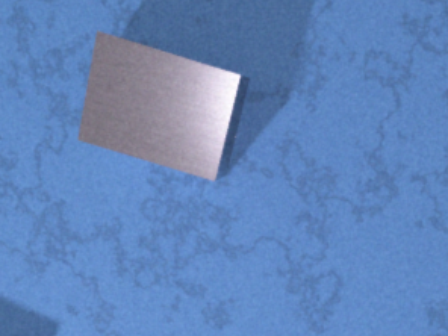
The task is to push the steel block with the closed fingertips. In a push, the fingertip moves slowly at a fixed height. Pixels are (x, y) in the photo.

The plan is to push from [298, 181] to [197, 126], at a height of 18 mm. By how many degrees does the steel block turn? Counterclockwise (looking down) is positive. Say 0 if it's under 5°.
0
